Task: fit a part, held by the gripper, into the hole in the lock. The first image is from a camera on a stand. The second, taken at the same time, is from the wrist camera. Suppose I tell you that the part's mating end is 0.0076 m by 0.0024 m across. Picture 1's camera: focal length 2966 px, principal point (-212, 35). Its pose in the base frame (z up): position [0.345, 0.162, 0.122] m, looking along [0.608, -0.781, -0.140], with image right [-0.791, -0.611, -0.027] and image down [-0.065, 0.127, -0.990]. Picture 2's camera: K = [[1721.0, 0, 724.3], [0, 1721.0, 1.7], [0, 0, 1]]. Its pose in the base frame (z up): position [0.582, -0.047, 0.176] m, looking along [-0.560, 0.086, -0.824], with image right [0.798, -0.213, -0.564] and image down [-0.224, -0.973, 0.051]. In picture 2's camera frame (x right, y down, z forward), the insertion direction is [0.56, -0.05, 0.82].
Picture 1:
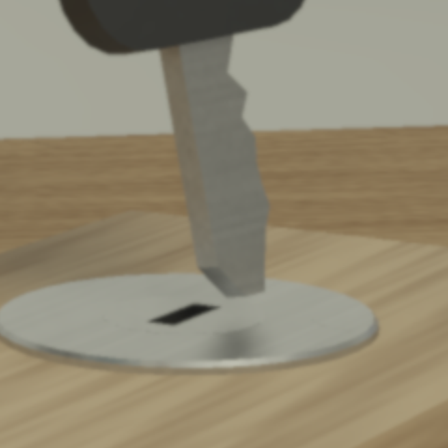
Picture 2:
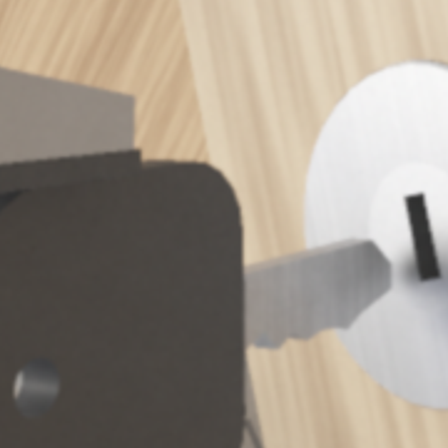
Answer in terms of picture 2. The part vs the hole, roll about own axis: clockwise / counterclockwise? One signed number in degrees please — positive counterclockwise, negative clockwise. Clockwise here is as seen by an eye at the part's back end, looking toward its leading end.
-14
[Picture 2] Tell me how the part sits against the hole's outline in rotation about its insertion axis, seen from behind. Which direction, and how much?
Clockwise, 14 degrees
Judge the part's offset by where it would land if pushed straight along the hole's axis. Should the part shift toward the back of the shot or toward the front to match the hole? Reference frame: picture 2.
Toward the front
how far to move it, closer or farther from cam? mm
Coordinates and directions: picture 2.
closer, 4.4 mm
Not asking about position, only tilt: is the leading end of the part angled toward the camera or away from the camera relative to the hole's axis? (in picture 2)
away
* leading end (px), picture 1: (245, 294)
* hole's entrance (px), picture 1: (184, 314)
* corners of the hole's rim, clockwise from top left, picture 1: (145, 322), (193, 303), (222, 307), (174, 326)
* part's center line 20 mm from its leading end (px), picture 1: (203, 58)
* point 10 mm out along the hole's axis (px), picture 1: (183, 197)
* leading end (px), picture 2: (381, 275)
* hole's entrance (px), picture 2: (422, 236)
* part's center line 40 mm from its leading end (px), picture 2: (53, 374)
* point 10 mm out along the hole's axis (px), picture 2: (339, 255)
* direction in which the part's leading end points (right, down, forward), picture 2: [0.38, -0.03, 0.92]
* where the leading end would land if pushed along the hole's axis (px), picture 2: (395, 271)
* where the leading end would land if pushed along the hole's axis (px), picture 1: (245, 314)
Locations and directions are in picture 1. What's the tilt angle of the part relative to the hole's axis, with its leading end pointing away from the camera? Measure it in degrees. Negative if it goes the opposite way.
-7
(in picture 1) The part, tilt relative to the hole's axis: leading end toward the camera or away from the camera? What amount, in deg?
toward, 7°
